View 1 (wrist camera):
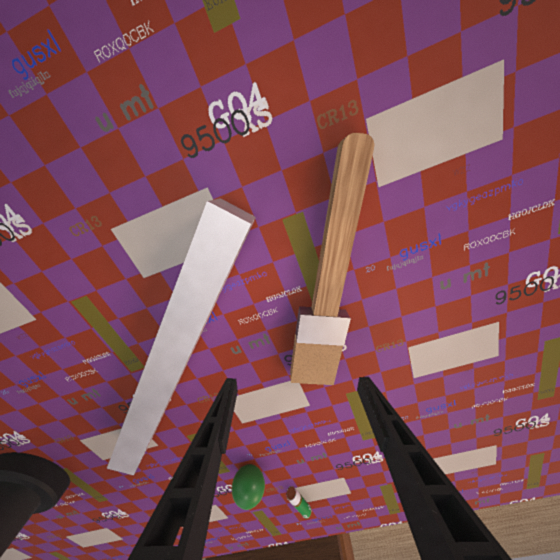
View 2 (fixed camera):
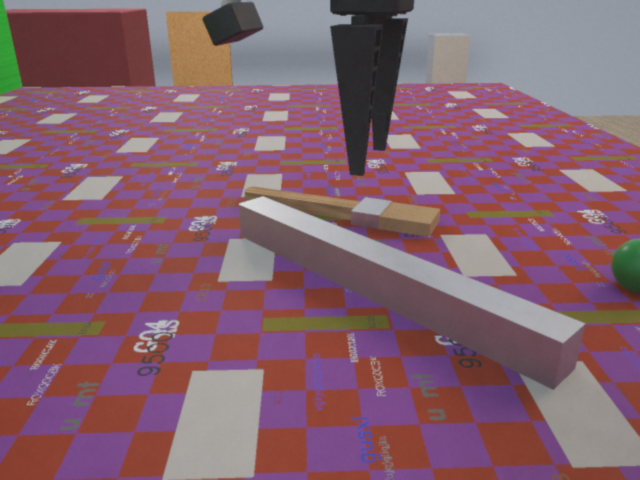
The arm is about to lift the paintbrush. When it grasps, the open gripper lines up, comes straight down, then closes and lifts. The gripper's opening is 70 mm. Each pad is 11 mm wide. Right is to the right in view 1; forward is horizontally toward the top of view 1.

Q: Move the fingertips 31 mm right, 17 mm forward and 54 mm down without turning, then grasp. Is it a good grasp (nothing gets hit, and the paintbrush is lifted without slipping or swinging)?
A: Yes

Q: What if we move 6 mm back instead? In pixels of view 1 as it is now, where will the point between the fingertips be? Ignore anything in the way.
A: [297, 390]

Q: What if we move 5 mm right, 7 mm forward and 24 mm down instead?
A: [303, 346]
